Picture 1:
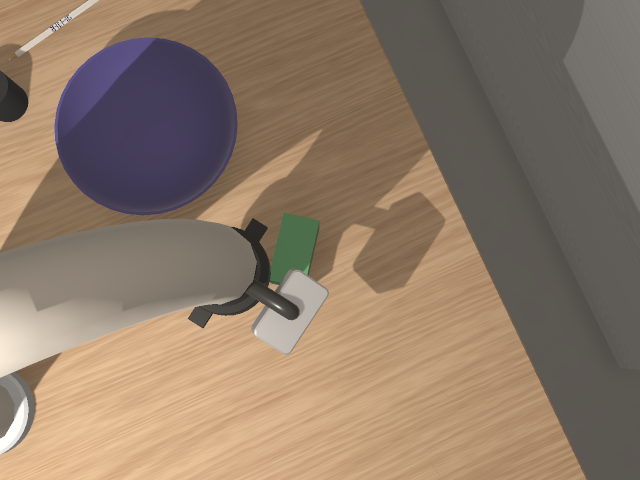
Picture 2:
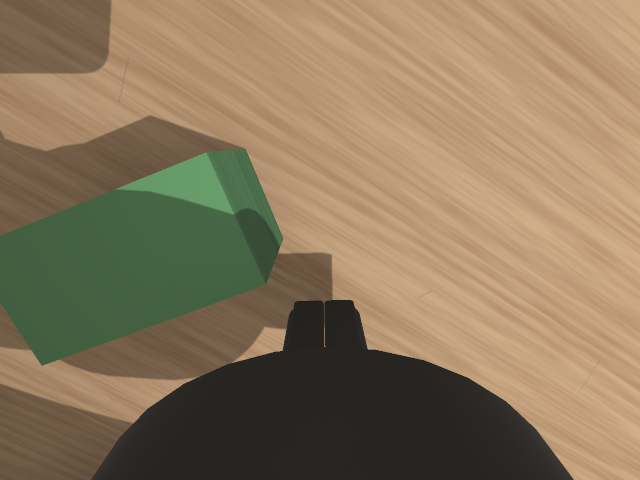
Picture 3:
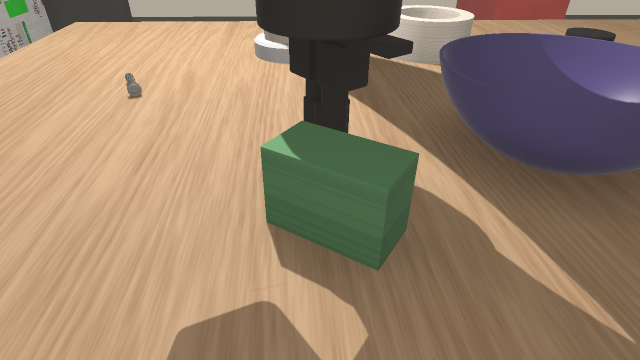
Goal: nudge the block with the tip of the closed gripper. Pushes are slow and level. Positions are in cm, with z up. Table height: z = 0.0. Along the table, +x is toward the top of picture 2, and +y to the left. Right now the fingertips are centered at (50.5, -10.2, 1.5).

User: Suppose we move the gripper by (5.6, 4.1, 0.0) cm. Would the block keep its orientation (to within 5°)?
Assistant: No.

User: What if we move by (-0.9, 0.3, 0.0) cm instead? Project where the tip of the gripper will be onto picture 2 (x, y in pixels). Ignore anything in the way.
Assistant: (317, 346)

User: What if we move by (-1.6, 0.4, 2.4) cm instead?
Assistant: (313, 409)

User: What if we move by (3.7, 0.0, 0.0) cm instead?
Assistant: (324, 228)

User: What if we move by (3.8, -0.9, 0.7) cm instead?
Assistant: (353, 230)

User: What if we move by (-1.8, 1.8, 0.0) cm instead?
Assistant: (276, 368)
